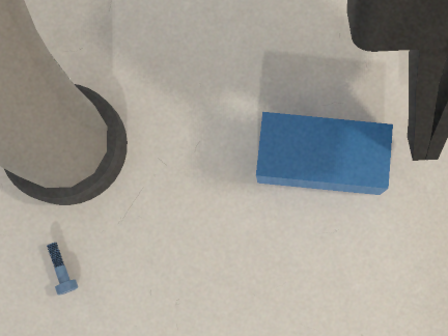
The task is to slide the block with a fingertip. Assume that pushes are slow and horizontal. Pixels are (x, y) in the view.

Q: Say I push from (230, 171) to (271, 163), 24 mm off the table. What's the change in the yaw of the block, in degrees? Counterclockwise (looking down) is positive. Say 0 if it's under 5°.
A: 0
